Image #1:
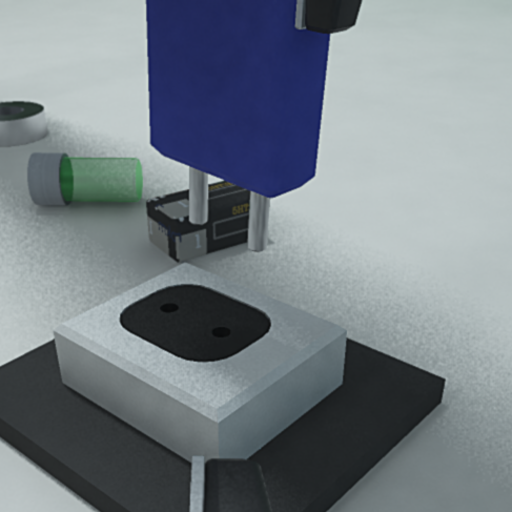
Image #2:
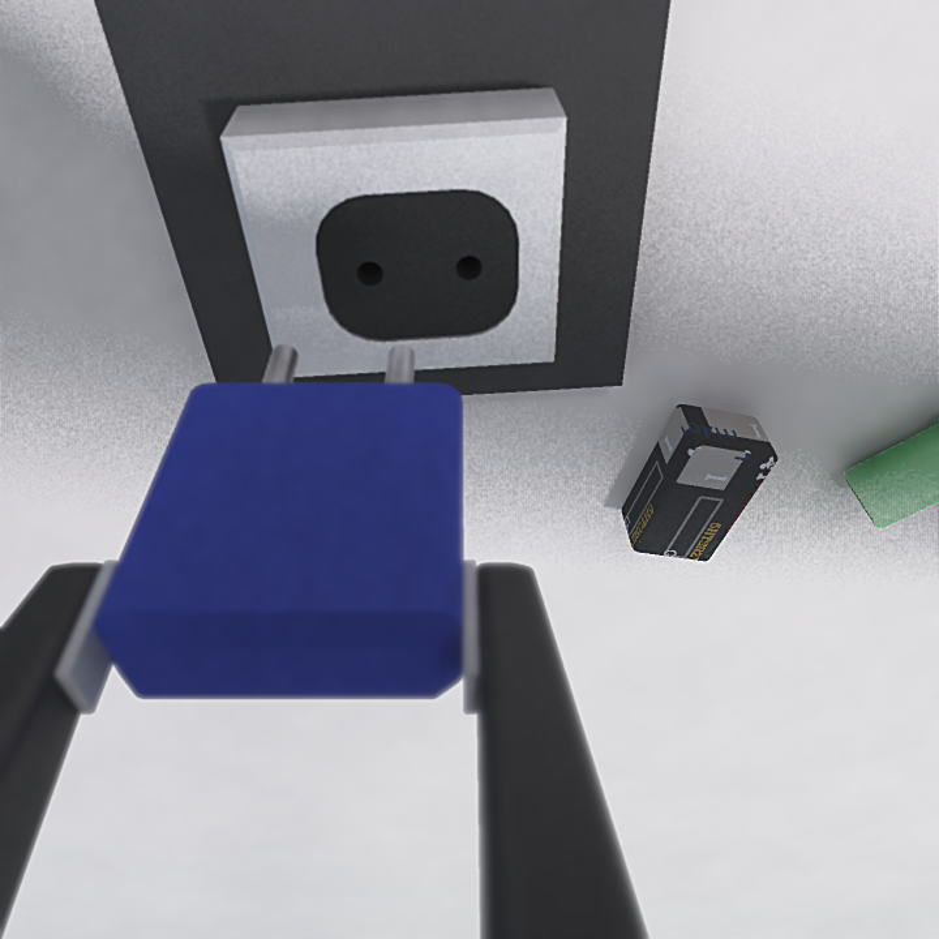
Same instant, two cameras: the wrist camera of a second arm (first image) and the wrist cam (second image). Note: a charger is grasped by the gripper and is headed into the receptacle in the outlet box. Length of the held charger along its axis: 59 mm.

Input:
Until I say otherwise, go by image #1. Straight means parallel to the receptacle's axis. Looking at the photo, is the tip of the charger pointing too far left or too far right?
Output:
It's pointing too far left.
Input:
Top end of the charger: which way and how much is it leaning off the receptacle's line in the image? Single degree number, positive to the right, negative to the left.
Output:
3°
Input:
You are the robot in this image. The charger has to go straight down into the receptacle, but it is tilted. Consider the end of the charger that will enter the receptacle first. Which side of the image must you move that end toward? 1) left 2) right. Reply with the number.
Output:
2
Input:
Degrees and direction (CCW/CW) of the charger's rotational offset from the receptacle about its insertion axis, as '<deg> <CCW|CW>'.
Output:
2 CW
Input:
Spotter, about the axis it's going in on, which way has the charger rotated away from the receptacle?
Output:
Clockwise
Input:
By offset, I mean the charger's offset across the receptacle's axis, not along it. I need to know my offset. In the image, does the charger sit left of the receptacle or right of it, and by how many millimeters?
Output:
Right of it, 8.7 mm
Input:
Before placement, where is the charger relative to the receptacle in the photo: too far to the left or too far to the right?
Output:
It's too far to the right.
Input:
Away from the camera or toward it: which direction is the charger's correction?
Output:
Away from the camera.
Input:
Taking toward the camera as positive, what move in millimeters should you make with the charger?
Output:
-9.0 mm
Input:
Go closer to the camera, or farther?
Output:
Farther.
